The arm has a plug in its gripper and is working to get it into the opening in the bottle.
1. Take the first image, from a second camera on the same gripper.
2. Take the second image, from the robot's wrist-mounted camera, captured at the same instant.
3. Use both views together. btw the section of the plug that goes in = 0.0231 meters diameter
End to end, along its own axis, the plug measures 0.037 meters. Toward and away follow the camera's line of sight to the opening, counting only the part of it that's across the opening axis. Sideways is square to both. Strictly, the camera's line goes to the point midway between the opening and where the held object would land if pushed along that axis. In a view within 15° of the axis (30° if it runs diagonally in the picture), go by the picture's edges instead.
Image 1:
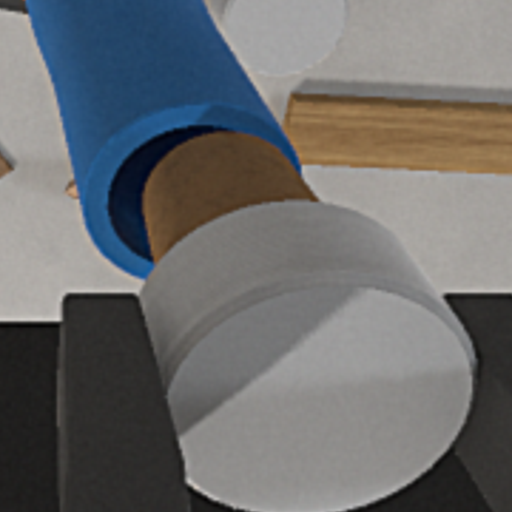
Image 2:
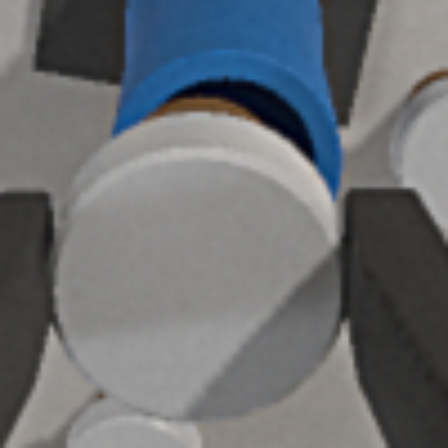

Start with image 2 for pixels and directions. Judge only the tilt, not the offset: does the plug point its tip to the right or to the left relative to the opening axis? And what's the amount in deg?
0°

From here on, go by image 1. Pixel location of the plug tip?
[219, 198]

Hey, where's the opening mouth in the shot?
[192, 199]

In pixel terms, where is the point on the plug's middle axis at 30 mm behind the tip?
[292, 357]

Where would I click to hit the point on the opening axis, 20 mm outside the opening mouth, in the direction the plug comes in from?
[232, 295]

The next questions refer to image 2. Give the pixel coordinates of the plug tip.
[199, 174]

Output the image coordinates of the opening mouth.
[225, 164]

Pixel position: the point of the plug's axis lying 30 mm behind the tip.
[198, 267]

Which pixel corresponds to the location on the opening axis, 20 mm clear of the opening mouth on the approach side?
[226, 221]

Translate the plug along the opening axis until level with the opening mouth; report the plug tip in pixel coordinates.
[200, 171]

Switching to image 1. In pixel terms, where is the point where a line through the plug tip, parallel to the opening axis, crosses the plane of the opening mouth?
[217, 193]

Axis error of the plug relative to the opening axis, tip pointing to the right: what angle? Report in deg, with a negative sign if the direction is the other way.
0

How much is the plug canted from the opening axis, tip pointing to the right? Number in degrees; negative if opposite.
0
